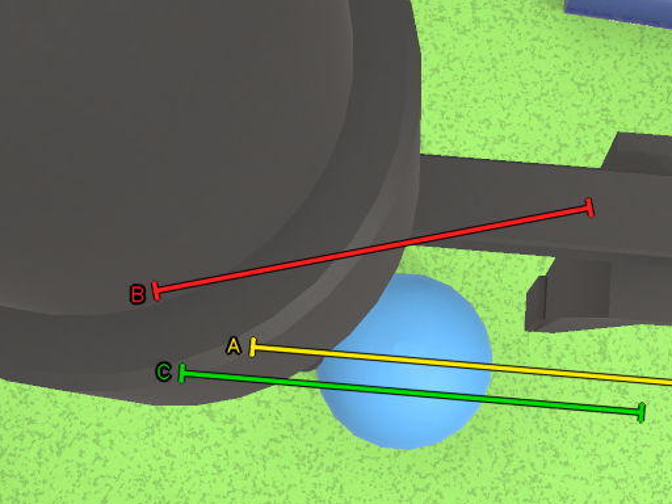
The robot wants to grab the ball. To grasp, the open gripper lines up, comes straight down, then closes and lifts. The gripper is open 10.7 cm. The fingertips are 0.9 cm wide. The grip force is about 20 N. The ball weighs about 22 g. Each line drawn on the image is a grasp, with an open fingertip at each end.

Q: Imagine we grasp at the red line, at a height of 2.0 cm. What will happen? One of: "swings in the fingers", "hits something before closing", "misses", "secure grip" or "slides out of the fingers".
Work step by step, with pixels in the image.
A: Open fingertips: (155, 290) and (589, 207)
Way in: clear.
Between the pads: nothing. They close 0.3 cm to the side of it.
Answer: misses
